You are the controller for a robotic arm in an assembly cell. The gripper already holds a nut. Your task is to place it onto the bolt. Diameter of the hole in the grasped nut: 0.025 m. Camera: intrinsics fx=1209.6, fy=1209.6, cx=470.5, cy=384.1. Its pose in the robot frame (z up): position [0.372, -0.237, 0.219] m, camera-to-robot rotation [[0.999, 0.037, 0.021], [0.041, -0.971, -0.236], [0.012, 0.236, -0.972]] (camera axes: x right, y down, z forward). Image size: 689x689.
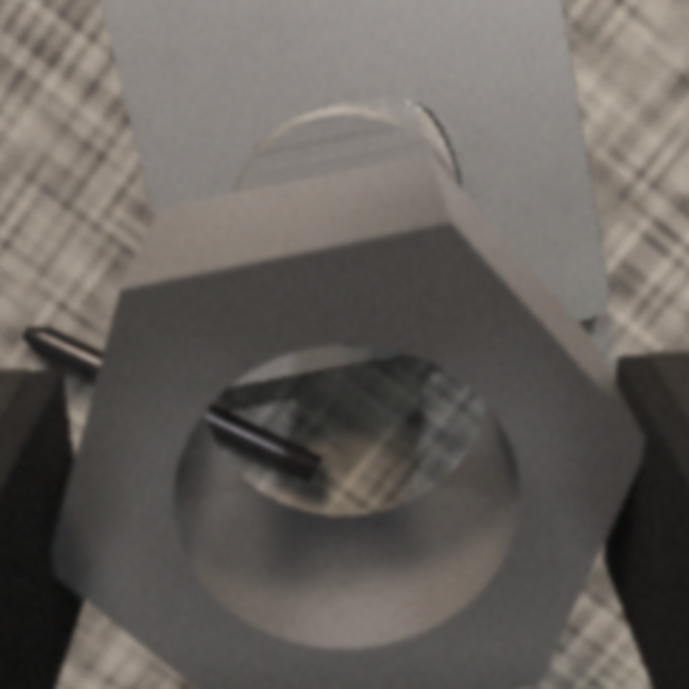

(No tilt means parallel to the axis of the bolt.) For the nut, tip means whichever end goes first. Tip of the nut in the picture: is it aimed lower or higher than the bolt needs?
higher
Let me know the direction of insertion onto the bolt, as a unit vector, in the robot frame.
[0.00, 0.00, -1.00]
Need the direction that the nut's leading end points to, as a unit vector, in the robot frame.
[-0.10, 0.17, -0.98]
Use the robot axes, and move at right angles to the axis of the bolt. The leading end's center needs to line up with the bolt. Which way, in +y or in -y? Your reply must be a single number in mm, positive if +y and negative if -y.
+13
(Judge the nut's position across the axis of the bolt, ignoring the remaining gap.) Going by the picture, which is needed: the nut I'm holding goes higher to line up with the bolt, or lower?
higher
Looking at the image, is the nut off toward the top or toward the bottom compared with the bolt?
It's off toward the bottom of the image.
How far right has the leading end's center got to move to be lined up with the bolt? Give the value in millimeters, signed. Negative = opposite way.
-1
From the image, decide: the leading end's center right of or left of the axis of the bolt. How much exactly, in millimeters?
right, 1 mm
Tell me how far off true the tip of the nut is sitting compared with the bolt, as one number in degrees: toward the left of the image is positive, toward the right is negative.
5°
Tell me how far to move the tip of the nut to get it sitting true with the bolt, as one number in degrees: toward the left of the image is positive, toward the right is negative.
-5°
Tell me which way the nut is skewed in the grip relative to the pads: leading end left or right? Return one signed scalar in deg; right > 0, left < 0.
0
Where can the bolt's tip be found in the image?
(347, 229)
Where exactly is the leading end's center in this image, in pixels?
(346, 390)
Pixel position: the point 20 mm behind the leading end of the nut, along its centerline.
(349, 502)
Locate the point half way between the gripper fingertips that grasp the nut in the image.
(349, 470)
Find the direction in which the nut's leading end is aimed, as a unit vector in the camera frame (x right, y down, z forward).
[-0.10, -0.40, 0.91]
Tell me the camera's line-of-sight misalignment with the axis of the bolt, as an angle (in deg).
8°
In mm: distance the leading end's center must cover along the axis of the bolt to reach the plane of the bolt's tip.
Hard to tell when looking along the axis: probably 10 to 23 mm. A side view would help.
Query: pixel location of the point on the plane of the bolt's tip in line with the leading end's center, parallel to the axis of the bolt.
(358, 357)
